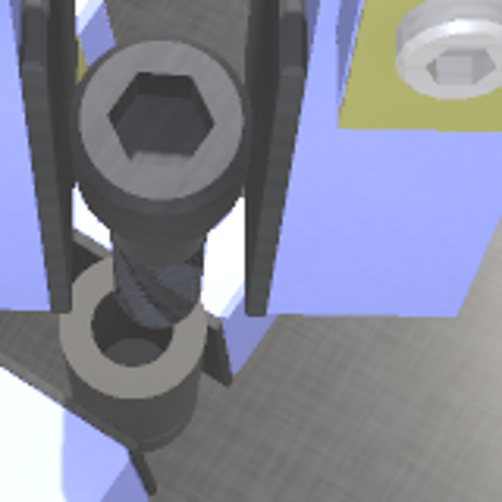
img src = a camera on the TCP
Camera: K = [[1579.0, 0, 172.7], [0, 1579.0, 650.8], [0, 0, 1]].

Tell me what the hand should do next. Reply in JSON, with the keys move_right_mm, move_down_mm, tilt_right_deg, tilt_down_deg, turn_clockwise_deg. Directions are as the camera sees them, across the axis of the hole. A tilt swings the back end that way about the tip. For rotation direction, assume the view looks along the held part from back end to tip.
{"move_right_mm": -2.5, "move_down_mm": -3.0, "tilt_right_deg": 0, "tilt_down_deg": 0, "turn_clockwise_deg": 0}
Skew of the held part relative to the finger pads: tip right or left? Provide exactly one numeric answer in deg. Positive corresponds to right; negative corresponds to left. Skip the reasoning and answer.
0
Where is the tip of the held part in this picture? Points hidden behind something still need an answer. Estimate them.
(157, 286)
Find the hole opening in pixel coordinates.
(132, 326)
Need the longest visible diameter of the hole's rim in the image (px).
83
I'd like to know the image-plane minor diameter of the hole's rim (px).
81
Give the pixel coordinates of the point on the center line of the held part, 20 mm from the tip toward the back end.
(159, 210)
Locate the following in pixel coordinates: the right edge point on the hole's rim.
(174, 326)
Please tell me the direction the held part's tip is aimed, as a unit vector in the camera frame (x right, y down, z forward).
[-0.02, 0.06, 1.00]
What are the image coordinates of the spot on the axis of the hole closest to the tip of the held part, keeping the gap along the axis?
(130, 253)
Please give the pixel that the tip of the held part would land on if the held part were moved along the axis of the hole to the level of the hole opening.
(156, 354)
